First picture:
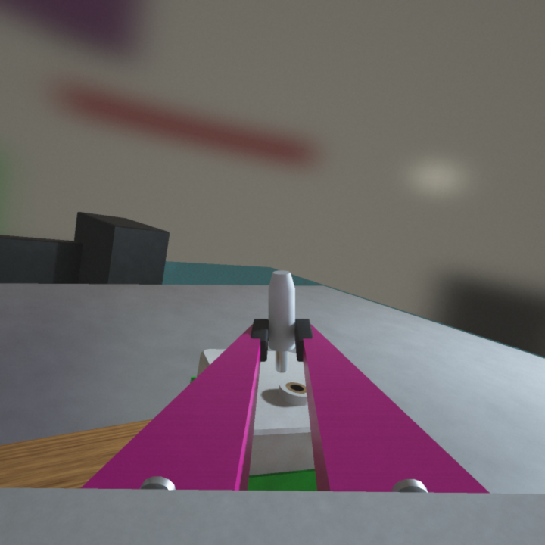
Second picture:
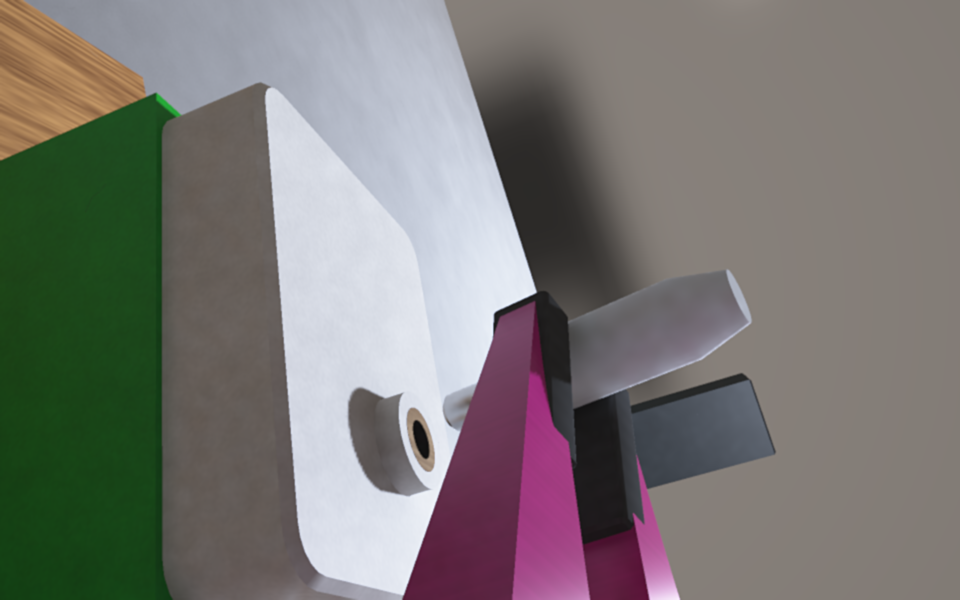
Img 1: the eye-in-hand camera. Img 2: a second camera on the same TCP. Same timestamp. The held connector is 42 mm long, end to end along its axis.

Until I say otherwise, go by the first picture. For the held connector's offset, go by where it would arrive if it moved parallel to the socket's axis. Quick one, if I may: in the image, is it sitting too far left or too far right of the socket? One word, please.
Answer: left

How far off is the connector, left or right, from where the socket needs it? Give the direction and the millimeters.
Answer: 7.7 mm left

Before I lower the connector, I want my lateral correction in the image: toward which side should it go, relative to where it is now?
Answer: The right.

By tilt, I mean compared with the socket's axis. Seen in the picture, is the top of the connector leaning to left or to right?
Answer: left

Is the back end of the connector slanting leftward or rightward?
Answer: It slants leftward.

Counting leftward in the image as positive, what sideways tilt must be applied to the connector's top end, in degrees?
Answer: -10°

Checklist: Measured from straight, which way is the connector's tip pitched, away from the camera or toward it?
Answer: The tip is pitched 6° away from the camera.

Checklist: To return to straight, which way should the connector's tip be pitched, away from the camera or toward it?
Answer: The tip should be pitched 6° toward the camera.

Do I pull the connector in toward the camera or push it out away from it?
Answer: Push it out away from the camera, 6.0 mm.

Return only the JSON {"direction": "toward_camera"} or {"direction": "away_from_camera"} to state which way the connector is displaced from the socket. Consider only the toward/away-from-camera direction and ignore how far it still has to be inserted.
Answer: {"direction": "toward_camera"}

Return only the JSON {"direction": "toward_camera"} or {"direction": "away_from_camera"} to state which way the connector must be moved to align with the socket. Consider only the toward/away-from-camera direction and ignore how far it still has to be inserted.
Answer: {"direction": "away_from_camera"}
